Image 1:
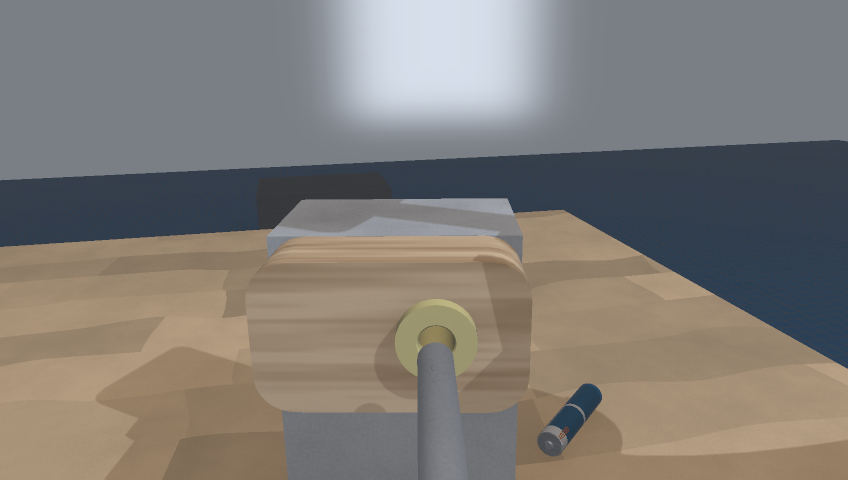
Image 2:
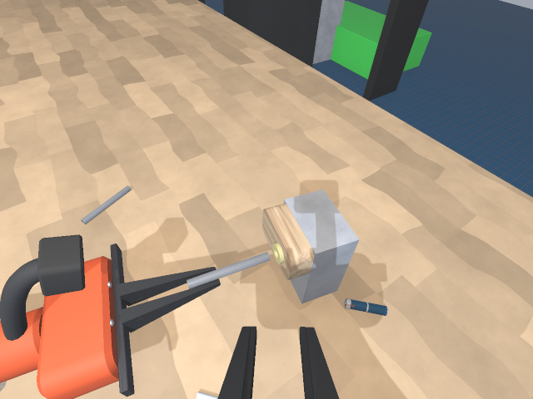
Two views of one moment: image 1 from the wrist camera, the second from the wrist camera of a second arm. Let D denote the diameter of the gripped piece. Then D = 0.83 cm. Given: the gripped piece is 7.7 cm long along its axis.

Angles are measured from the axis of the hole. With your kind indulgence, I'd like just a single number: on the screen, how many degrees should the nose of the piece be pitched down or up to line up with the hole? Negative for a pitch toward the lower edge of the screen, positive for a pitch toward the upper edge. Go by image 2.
-2°

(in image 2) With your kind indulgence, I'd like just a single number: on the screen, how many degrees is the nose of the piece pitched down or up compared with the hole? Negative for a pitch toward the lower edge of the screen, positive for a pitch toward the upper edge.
+2°
